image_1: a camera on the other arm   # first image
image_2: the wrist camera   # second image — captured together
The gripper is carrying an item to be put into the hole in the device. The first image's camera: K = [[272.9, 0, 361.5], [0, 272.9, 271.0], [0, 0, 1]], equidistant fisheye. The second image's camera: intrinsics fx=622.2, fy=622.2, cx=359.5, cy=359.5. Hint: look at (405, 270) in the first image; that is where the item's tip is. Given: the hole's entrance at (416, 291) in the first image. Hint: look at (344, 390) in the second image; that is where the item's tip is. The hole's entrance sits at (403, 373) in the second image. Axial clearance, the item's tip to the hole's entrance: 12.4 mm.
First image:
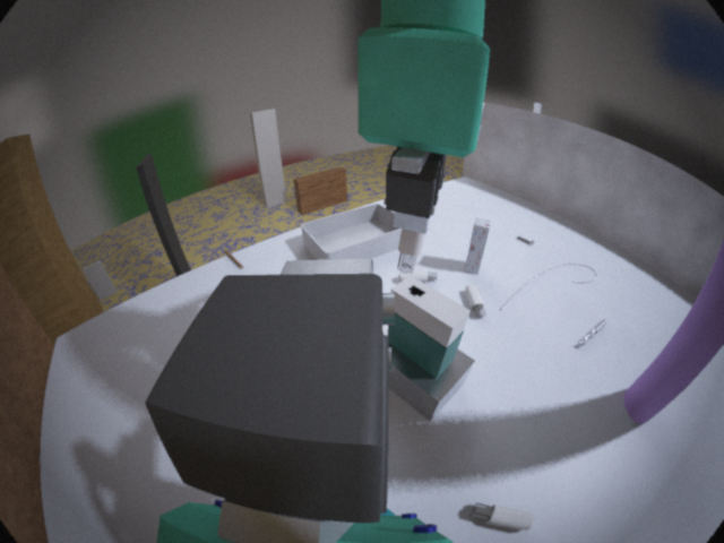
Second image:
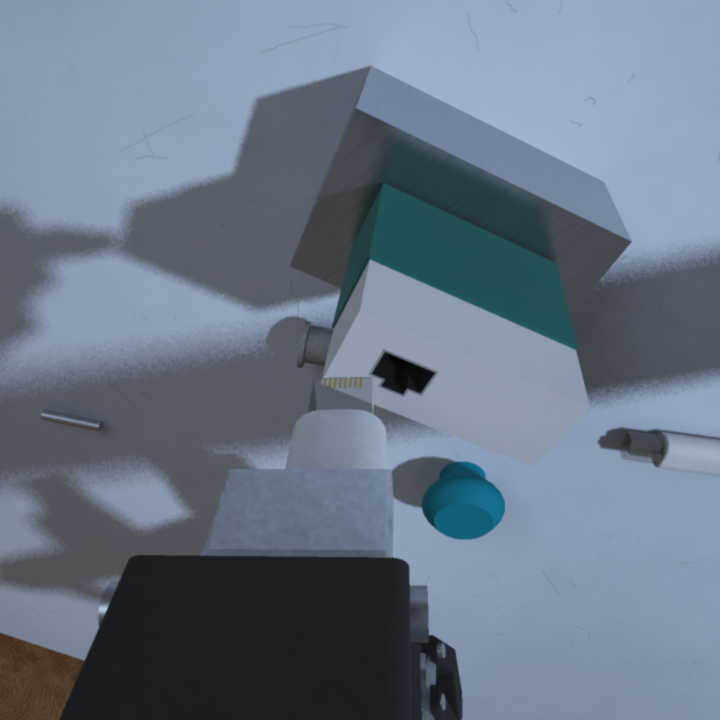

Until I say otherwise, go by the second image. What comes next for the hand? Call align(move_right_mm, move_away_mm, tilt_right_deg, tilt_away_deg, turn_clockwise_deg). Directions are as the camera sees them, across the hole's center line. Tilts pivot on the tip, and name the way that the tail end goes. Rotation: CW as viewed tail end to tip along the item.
align(11.7, 3.8, -4, 10, 27)
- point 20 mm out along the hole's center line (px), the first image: (419, 269)
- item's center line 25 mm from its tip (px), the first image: (412, 238)
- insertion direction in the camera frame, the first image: [0.03, 0.80, 0.60]
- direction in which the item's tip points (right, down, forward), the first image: [-0.11, 0.86, 0.50]
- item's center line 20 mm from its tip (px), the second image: (338, 453)
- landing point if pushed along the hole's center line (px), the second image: (351, 352)
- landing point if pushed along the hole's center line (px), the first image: (404, 283)
